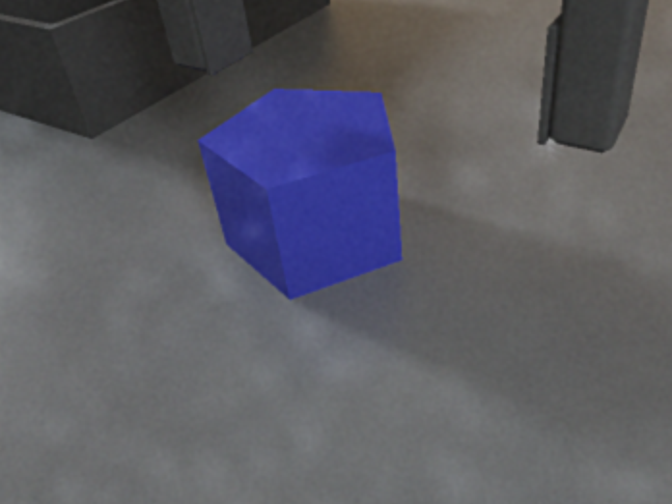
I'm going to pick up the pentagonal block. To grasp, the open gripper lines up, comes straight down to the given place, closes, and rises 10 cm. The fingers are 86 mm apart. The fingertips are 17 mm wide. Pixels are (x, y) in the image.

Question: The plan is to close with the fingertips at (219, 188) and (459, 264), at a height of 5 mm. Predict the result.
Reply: It's held firmly, and lifts cleanly.
